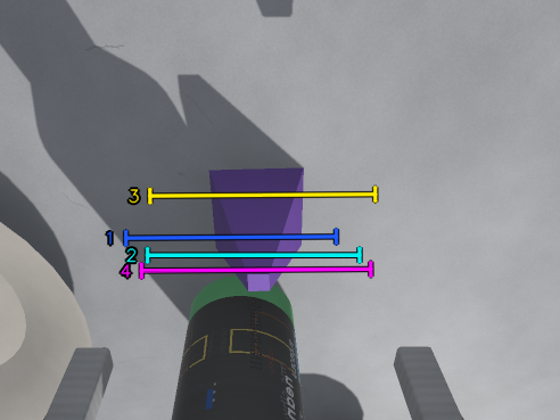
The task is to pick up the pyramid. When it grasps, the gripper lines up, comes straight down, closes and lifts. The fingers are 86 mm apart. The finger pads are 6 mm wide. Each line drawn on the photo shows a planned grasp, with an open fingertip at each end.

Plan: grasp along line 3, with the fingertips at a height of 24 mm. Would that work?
No.
